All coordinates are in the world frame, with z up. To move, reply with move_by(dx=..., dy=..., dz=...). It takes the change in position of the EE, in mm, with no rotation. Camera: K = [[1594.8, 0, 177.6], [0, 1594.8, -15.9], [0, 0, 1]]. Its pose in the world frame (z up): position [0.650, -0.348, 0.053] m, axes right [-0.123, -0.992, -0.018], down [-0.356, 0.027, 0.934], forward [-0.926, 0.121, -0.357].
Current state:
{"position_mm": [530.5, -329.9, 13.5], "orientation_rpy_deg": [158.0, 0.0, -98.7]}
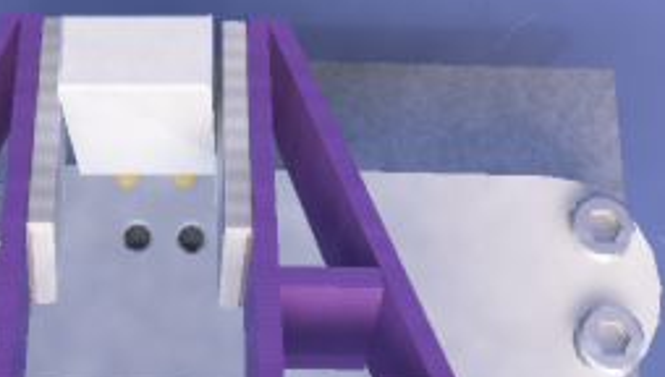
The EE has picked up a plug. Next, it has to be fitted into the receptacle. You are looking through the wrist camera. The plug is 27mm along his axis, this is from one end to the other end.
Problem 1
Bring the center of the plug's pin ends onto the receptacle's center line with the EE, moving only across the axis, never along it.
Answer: move_by(dx=-0.2, dy=-1.1, dz=2.9)
